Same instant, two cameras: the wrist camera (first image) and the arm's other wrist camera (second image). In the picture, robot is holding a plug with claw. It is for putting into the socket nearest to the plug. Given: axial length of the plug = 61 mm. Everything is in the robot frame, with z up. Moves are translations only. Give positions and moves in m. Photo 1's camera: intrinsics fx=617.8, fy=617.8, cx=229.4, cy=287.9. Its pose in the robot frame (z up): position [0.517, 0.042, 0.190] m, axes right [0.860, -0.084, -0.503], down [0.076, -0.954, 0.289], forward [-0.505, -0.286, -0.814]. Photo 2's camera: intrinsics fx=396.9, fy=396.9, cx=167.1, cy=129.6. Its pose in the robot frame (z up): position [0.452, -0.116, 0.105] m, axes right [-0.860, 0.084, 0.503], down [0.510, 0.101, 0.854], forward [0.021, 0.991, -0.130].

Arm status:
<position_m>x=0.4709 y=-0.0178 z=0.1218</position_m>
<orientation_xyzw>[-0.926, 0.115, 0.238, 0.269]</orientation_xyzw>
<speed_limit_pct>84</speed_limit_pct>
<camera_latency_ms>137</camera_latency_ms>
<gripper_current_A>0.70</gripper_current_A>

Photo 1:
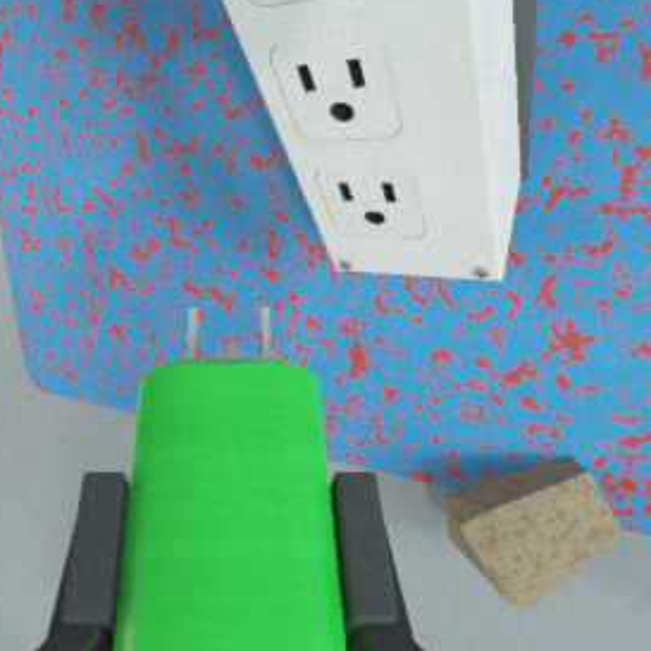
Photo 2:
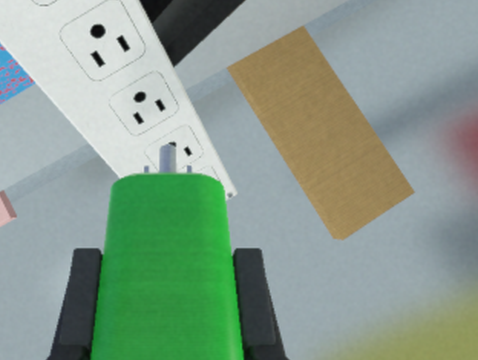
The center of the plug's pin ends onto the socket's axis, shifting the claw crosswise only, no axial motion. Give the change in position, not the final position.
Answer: x=0.0003 y=-0.0028 z=-0.0022
